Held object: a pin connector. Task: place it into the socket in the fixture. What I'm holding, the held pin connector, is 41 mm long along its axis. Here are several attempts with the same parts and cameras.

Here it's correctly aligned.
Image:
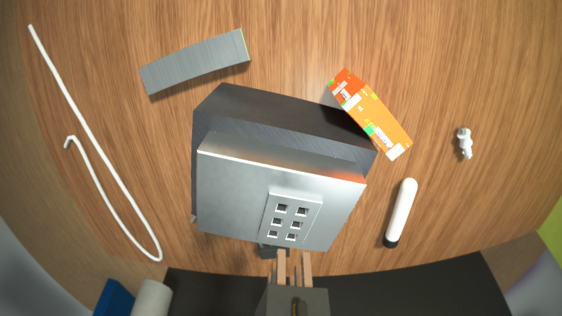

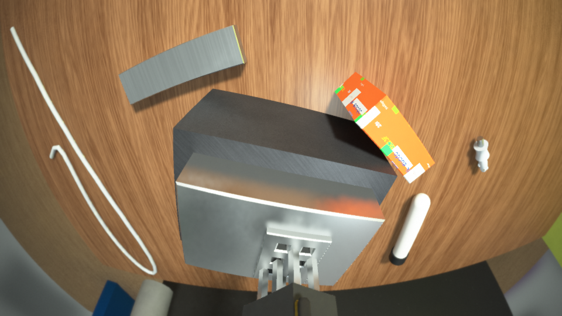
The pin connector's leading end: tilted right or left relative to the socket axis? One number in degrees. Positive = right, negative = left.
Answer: 0
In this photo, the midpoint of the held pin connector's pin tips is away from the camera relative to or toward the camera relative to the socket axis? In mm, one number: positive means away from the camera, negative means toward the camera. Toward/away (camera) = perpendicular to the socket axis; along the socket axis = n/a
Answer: 2.4
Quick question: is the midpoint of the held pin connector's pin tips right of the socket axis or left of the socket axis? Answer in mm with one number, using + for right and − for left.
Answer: -0.8
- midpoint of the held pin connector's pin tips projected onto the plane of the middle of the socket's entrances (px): [287, 265]

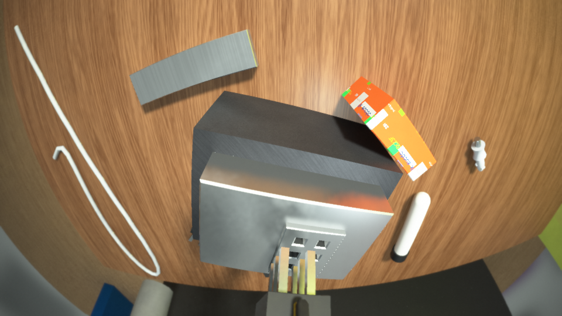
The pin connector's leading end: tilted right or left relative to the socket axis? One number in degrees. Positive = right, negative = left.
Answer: 5
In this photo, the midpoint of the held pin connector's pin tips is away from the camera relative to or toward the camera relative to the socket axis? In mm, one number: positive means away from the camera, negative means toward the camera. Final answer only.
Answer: -8.6
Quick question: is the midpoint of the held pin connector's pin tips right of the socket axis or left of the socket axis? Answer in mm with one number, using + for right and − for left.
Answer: -6.9
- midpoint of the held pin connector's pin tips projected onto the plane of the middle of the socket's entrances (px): [290, 248]

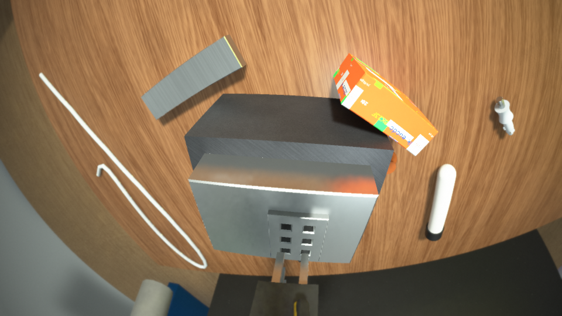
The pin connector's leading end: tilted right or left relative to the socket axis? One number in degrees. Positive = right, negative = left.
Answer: 1
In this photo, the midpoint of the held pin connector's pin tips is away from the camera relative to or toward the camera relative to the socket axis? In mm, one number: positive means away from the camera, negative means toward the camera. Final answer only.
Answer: 3.0
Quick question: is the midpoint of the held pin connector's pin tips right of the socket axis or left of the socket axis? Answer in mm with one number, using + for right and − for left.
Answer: 0.0
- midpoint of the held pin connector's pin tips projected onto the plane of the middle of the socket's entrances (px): [295, 244]

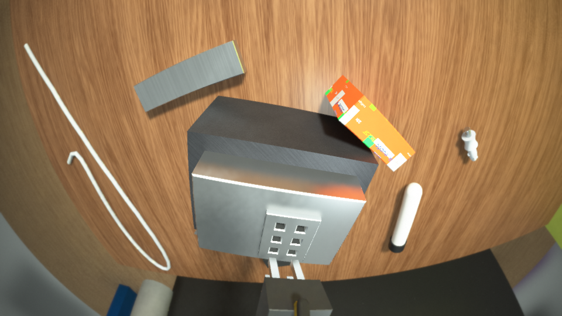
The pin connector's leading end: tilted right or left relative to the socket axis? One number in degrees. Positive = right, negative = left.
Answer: -9
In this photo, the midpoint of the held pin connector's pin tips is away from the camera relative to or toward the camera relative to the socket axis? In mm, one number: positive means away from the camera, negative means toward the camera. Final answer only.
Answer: 3.5
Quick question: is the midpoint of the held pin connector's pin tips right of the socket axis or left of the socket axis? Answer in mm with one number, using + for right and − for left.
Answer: -4.3
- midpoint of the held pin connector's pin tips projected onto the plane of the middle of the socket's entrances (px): [279, 244]

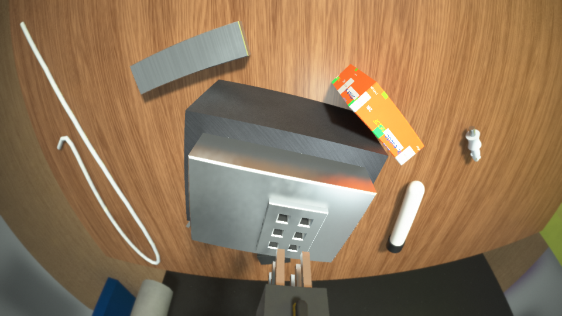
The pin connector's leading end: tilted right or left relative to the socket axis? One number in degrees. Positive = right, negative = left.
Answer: 0
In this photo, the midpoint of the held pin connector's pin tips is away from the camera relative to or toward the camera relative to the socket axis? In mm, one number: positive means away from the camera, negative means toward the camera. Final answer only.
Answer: 3.9
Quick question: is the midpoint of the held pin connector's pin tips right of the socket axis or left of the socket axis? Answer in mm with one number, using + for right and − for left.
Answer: -0.8
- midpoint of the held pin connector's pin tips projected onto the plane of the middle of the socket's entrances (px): [287, 239]
